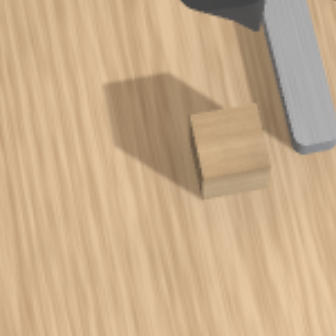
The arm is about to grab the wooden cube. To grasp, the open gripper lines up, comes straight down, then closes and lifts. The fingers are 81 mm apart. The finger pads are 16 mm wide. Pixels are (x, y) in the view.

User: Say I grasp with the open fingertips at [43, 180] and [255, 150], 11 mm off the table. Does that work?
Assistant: No
